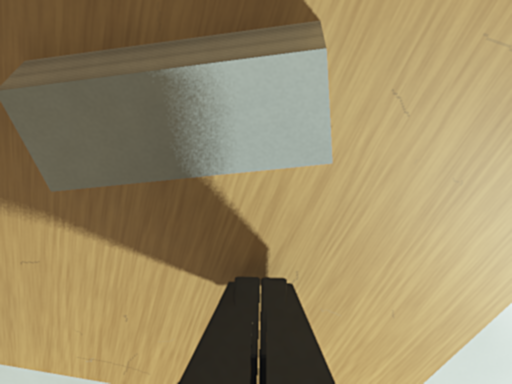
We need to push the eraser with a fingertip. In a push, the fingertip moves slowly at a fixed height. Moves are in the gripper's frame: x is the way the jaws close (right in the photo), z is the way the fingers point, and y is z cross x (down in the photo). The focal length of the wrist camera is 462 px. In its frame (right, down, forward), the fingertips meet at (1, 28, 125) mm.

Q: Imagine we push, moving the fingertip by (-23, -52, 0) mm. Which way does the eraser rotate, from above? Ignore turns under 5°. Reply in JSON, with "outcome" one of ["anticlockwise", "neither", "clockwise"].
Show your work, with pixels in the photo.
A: The push goes from (260, 296) to (147, 129).
In the photo, it goes mostly up.
The center of mass is at (177, 111).
The push's line passes left of the center of mass.
Pushing up, left of the center of mass, turns it clockwise.
Answer: {"outcome": "clockwise"}

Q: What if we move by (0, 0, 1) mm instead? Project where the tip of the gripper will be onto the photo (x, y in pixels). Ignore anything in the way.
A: (260, 294)

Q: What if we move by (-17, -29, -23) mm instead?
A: (170, 297)

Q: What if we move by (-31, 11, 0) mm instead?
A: (150, 317)

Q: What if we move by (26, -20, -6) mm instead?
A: (374, 269)

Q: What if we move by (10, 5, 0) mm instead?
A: (294, 308)
